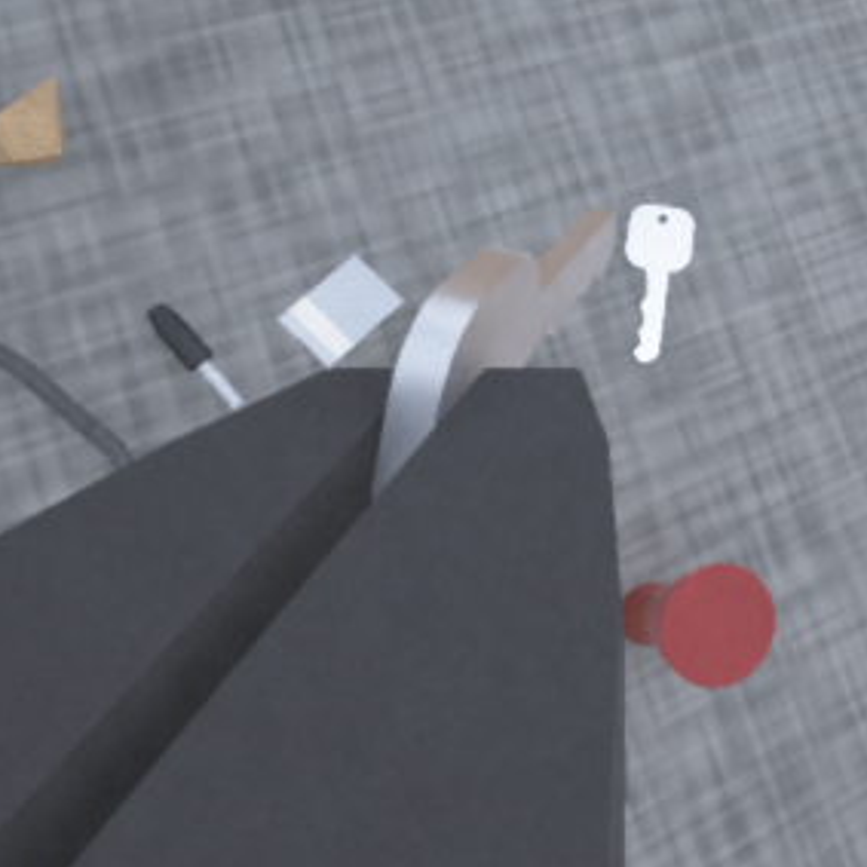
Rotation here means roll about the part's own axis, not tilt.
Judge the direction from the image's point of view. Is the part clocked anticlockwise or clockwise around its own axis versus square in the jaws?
clockwise
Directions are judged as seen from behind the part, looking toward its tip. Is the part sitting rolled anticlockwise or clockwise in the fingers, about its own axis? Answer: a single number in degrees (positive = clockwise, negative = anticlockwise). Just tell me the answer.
14
